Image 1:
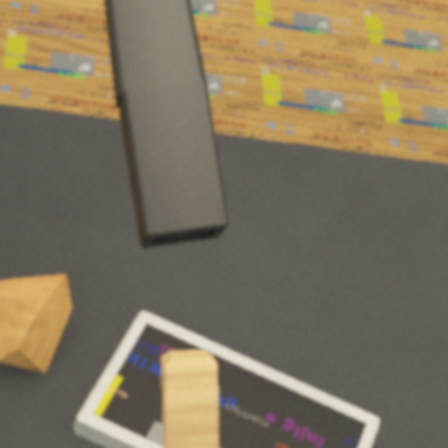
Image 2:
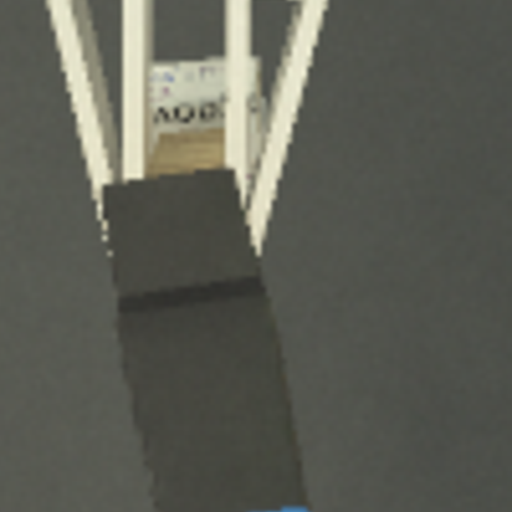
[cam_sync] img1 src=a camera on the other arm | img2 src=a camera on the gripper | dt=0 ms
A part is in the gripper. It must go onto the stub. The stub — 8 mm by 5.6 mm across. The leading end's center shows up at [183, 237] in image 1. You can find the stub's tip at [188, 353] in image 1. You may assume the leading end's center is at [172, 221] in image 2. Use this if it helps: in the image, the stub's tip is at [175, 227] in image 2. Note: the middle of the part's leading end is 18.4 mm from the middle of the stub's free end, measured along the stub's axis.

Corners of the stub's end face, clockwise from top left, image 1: [169, 351], [205, 349], [208, 355], [171, 357]
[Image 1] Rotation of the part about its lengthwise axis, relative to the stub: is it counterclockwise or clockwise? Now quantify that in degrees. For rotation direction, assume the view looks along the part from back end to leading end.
Counterclockwise, 1.8°
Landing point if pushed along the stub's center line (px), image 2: [180, 194]
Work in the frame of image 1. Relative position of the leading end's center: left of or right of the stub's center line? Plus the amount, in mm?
Left, 0.4 mm
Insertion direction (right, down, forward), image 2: [-0.04, -0.25, 0.97]
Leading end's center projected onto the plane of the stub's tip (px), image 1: [186, 359]
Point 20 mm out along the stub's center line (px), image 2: [166, 260]
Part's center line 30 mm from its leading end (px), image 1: [151, 31]
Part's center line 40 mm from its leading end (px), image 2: [224, 465]
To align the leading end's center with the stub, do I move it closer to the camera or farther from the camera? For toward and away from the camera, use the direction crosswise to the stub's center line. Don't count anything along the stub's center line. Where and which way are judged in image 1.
Farther
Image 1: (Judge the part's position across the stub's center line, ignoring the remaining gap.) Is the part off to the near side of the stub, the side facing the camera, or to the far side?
near
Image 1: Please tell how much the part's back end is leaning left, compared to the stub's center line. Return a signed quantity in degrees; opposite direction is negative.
8.1
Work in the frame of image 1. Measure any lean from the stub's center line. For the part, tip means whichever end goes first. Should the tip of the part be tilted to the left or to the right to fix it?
The tip should be tilted to the left.
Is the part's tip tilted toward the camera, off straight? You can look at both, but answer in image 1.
Yes.
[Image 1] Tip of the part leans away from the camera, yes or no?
No
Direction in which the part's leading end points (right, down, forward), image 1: [0.16, 0.99, 0.00]
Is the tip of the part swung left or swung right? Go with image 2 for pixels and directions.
It's swung left.
